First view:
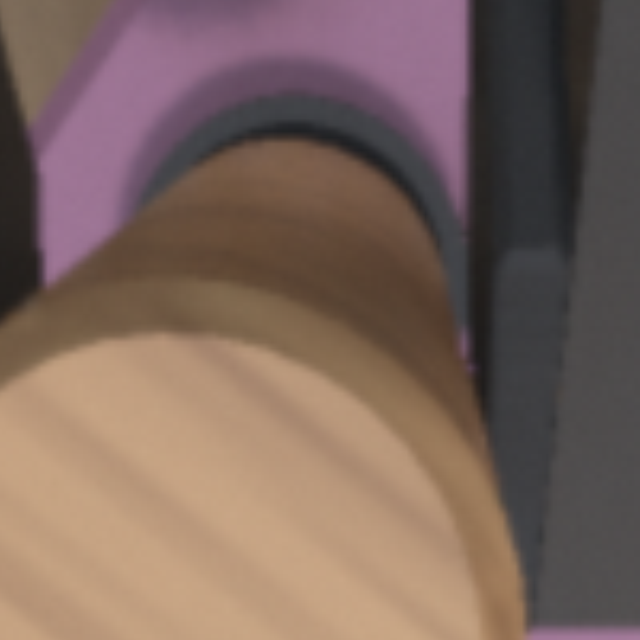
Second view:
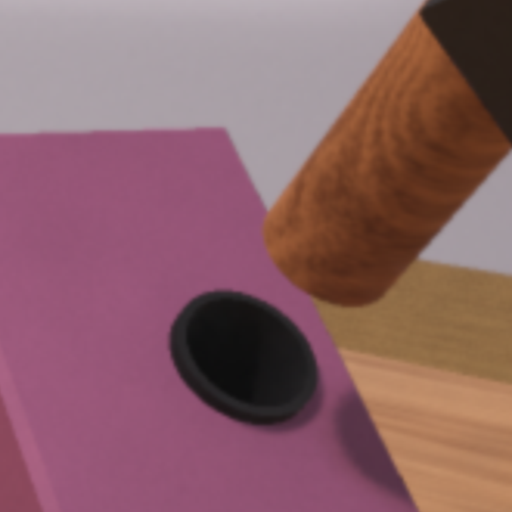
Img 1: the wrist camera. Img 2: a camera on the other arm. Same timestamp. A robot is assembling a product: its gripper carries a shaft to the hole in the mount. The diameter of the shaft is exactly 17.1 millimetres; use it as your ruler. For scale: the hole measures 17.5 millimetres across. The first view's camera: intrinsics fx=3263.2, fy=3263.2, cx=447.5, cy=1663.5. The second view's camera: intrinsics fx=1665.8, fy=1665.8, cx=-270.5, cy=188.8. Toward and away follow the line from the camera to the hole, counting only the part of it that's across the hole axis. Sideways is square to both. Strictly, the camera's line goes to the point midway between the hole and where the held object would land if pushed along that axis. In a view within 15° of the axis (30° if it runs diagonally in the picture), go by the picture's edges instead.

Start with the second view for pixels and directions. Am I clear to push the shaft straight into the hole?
Yes. It's lined up and straight, so slide it straight in.
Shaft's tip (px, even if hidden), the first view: (286, 320)
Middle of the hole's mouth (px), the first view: (296, 288)
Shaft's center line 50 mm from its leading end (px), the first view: (252, 427)
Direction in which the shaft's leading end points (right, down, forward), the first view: [-0.02, -0.45, 0.89]
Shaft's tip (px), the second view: (323, 256)
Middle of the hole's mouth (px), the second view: (247, 351)
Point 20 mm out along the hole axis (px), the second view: (317, 264)
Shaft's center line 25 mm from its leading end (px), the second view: (427, 126)
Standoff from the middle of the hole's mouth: 21.6 mm
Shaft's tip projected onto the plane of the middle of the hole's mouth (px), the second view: (247, 351)
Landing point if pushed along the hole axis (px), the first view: (296, 288)
